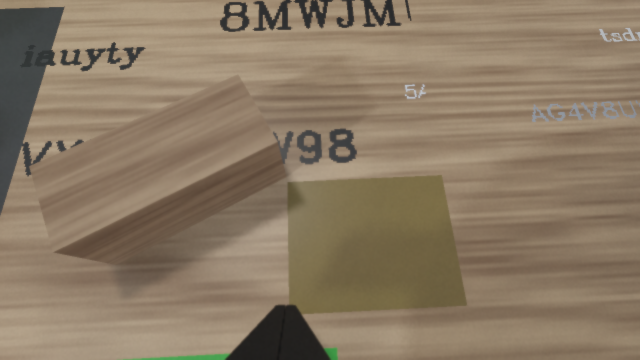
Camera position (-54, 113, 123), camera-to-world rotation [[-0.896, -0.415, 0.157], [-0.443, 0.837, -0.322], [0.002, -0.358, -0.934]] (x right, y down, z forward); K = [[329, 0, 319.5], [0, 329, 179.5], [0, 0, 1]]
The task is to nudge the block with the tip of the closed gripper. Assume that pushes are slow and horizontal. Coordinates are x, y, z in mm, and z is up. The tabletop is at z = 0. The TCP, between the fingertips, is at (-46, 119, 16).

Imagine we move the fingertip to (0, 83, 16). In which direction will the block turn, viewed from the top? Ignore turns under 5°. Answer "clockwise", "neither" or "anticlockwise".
anticlockwise

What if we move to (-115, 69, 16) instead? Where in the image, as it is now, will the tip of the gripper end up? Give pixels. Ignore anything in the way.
(551, 264)

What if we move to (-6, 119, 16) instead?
(177, 251)

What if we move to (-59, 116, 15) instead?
(330, 325)

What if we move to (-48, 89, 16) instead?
(336, 227)
